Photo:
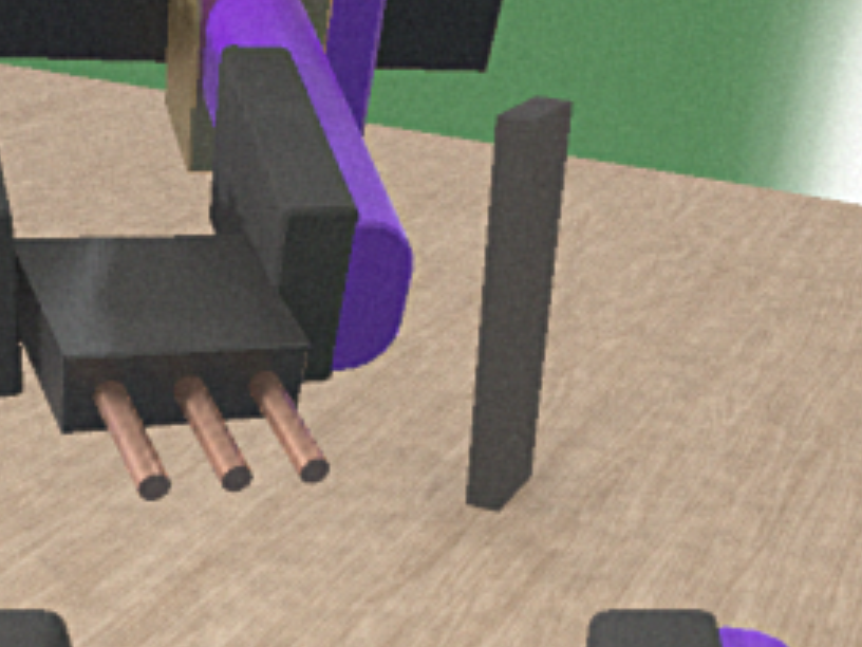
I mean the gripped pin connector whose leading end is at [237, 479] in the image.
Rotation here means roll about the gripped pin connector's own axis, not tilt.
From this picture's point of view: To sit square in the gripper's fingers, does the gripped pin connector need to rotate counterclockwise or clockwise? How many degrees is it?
4° counterclockwise
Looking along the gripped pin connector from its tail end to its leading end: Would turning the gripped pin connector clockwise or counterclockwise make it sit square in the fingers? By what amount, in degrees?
4° clockwise
